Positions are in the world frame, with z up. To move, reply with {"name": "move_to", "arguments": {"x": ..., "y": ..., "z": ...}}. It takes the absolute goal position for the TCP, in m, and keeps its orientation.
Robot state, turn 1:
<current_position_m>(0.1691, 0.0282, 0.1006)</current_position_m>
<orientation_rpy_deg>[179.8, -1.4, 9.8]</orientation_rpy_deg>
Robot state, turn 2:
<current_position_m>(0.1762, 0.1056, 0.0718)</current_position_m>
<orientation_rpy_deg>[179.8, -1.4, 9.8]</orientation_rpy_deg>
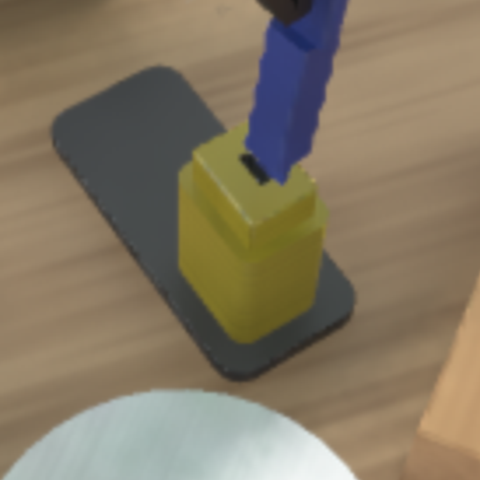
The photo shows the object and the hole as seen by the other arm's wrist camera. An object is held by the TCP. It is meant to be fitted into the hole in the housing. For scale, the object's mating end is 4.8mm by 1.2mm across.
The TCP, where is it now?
(0.1762, 0.1056, 0.0718)
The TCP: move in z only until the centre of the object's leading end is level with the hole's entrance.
{"name": "move_to", "arguments": {"x": 0.1762, "y": 0.1056, "z": 0.0668}}
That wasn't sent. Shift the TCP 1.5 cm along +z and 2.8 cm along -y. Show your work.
Now at (0.1762, 0.1056, 0.0718)
Move by (0.0000, -0.0280, 0.0150)
x: 0.1762 + 0.0000 = 0.1762
y: 0.1056 - 0.0280 = 0.0776
z: 0.0718 + 0.0150 = 0.0868
Answer: {"name": "move_to", "arguments": {"x": 0.1762, "y": 0.0776, "z": 0.0868}}
